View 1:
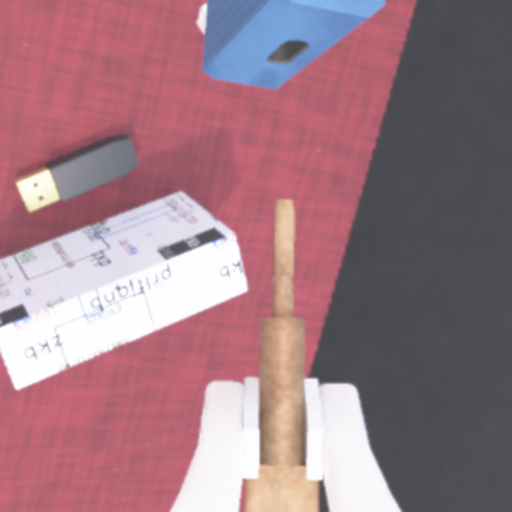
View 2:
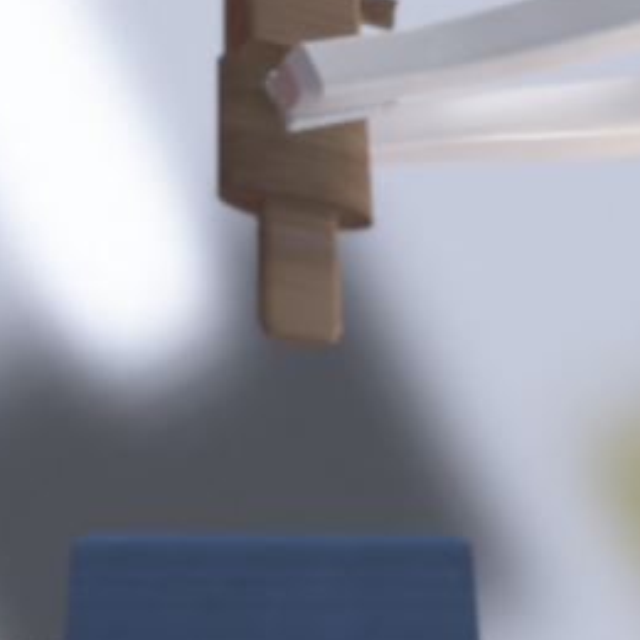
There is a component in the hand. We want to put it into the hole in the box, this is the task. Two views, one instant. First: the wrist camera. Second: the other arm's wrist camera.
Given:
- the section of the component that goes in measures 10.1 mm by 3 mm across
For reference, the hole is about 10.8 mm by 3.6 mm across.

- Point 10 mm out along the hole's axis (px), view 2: (268, 464)
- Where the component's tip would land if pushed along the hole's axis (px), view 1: (291, 44)
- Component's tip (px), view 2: (300, 340)
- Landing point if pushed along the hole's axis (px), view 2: (305, 554)

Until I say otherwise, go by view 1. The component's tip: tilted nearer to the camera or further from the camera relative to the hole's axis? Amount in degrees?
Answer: 1° nearer

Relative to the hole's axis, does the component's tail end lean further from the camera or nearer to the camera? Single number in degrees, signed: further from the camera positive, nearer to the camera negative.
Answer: 1
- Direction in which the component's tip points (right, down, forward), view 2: [0.01, 0.91, -0.41]
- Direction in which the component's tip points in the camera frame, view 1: [0.02, -0.99, 0.17]
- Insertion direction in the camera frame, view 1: [0.06, -0.98, 0.19]
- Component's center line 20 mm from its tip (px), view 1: (282, 335)

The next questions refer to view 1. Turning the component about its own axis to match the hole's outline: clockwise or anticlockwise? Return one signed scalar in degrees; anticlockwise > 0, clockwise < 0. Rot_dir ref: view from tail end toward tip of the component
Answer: -20
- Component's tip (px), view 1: (283, 204)
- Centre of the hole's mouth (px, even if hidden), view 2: (269, 551)
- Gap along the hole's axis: 26 mm
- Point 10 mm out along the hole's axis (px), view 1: (284, 111)

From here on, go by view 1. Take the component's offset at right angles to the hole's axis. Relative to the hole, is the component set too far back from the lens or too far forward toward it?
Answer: Too far forward toward the lens, 4 mm.

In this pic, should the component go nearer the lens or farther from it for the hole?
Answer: Farther
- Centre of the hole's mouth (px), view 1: (287, 52)

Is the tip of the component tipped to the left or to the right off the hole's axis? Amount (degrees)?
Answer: 2° left
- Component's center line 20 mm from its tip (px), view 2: (295, 194)

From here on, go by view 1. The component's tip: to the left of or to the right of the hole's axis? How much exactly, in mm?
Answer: 1 mm right
